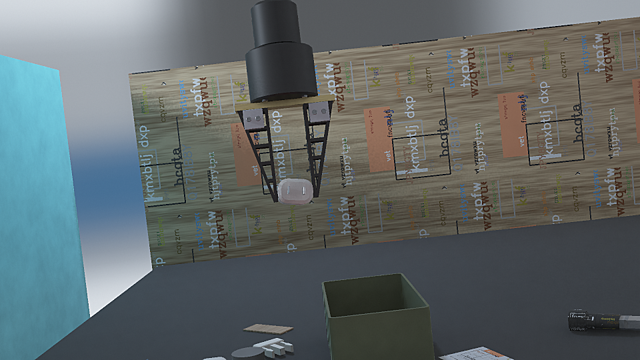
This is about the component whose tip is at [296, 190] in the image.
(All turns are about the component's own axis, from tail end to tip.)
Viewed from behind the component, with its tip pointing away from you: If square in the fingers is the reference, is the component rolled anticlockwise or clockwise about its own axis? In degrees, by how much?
anticlockwise, 9°
